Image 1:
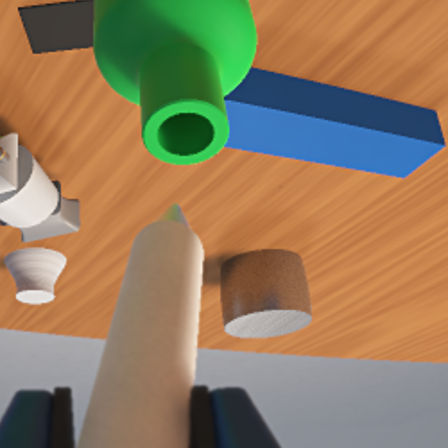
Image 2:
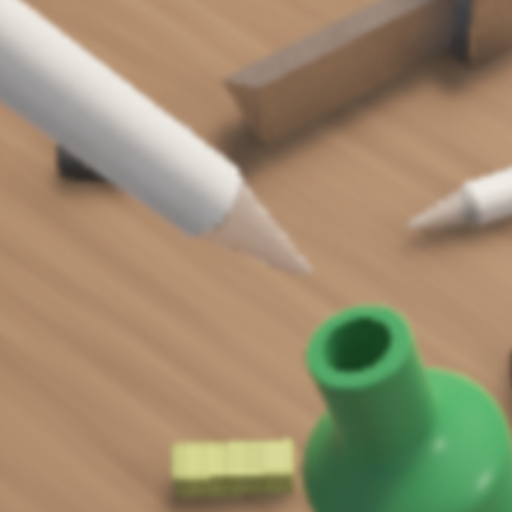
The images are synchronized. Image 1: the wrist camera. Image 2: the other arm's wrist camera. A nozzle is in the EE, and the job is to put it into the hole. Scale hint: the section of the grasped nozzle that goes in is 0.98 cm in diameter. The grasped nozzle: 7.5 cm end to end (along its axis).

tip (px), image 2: (306, 272)
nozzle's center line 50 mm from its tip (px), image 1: (147, 366)
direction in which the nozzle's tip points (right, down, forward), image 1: [0.11, -0.33, 0.94]
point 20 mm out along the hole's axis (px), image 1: (194, 210)
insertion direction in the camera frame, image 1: [-0.02, -0.70, 0.71]
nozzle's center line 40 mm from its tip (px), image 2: (84, 107)
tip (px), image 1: (174, 208)
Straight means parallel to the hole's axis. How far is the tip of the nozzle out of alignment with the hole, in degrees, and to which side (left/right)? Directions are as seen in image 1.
5 degrees, right
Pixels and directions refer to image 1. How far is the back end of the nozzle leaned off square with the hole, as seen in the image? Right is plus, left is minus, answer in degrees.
-5°
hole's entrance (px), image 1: (185, 134)
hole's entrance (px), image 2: (357, 344)
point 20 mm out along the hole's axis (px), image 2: (319, 256)
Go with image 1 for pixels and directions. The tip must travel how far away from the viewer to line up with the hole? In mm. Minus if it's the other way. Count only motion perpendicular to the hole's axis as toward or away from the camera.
1.3
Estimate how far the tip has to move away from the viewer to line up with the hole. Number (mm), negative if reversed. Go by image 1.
1.3
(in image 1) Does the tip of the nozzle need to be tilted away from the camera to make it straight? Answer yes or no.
no
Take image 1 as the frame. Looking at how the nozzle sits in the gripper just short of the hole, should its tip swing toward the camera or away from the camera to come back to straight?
Its tip should swing 26° toward the camera.
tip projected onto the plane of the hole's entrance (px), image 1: (168, 131)
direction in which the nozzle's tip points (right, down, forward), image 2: [0.66, 0.45, 0.60]
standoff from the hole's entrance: 20.3 mm
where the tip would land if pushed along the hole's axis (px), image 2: (345, 362)
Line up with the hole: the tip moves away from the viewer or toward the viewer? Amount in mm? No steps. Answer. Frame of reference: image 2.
away, 2.3 mm
